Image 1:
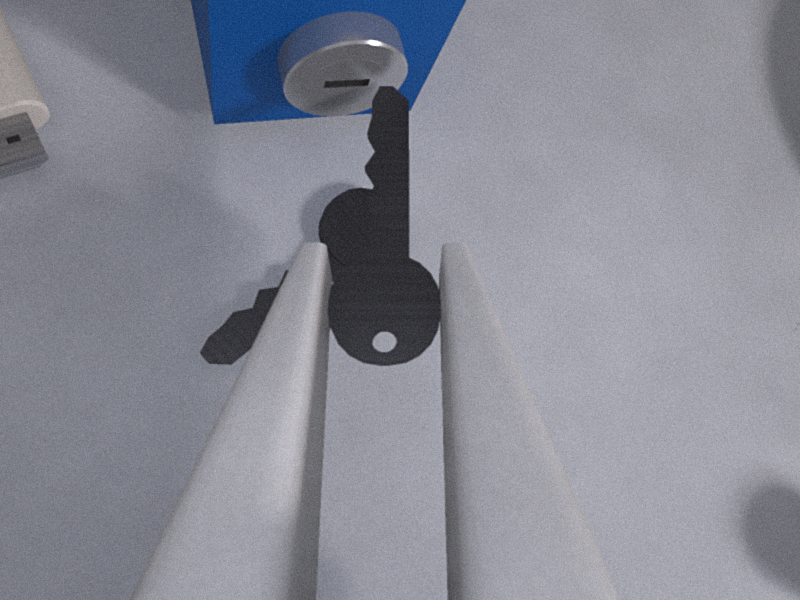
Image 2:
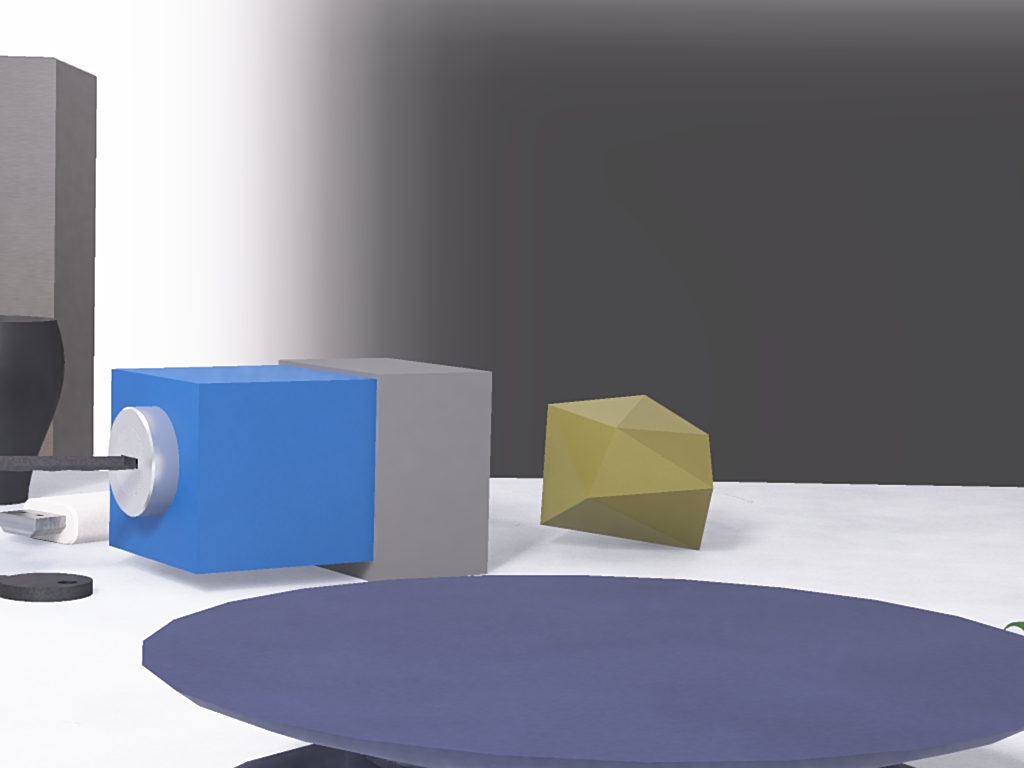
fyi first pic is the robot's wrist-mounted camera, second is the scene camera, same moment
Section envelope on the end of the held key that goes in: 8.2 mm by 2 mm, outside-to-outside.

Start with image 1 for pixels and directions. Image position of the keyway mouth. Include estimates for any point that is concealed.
(346, 83)
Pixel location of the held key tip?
(386, 89)
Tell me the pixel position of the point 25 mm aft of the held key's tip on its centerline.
(385, 215)
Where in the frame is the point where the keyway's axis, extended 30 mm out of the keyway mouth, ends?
(383, 237)
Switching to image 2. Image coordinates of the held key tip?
(134, 463)
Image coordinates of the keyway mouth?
(129, 461)
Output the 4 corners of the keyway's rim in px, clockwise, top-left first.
(121, 454), (138, 458), (138, 469), (120, 464)
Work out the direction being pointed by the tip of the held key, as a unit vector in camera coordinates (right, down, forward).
[0.94, 0.01, 0.35]
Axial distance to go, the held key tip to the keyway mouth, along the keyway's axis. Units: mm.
2.0 mm
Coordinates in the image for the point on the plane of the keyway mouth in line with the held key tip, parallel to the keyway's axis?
(143, 463)
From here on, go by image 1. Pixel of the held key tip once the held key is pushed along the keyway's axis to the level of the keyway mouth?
(384, 79)
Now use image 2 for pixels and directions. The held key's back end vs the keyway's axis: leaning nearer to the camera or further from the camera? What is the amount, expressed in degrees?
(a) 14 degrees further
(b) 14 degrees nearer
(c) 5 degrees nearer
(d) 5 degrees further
a
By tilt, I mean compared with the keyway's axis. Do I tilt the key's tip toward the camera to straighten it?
No.
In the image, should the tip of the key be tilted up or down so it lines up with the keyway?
up
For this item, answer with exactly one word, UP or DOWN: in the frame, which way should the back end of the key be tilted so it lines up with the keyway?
DOWN
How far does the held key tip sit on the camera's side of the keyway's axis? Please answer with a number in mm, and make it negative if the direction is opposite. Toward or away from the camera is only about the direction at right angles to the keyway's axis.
7.0
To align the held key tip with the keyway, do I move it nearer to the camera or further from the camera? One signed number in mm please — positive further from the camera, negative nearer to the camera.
7.0
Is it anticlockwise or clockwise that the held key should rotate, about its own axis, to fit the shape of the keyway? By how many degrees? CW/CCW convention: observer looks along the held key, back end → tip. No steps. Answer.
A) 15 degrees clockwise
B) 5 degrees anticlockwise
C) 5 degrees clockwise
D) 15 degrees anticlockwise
A
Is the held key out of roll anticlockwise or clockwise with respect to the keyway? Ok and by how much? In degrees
15 degrees anticlockwise
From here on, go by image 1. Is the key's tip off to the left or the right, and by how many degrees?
The right, 13°
